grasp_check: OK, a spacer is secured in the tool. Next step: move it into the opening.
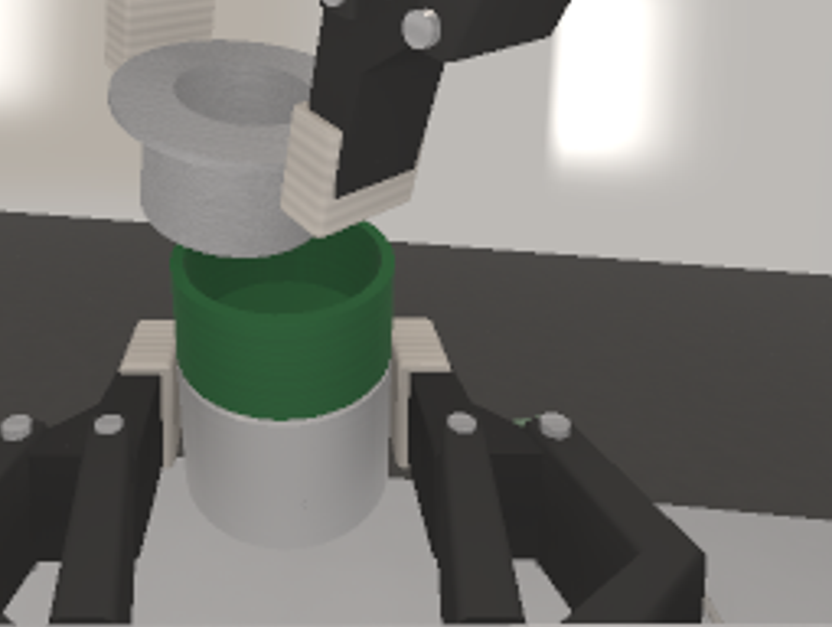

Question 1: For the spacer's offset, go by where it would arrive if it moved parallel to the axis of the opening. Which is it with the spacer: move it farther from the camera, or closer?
Move it closer to the camera, 9.3 mm.
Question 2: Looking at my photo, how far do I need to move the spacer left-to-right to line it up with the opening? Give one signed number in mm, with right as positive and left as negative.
+9.1 mm
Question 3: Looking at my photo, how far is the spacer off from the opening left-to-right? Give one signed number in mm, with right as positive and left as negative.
-9.1 mm
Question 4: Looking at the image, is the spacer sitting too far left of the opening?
Yes
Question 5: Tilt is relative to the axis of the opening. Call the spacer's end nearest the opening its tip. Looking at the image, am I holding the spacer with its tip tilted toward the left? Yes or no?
Yes
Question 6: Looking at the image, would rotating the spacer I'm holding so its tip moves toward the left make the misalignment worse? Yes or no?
Yes
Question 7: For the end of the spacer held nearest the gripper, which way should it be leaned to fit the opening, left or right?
left
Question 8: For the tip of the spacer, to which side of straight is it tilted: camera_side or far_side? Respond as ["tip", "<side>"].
["tip", "far_side"]
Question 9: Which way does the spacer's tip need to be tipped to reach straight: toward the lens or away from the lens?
Toward the lens, by 7°.
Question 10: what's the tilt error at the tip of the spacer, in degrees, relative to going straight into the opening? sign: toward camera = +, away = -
-7°
